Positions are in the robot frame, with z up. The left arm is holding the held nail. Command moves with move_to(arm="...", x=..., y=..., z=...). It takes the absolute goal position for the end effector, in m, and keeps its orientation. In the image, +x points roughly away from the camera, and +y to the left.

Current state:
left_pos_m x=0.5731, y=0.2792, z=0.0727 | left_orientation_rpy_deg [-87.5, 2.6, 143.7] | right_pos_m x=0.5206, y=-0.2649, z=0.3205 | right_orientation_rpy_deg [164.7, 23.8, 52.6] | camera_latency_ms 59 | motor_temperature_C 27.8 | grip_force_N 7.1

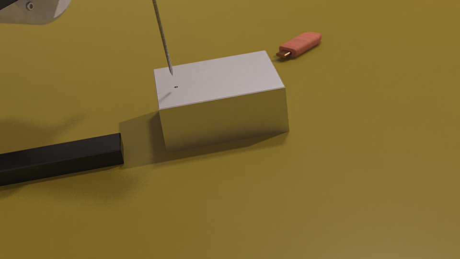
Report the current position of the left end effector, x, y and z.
x=0.5731, y=0.2792, z=0.0727
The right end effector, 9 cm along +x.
move_to(arm="right", x=0.6106, y=-0.2649, z=0.3205)
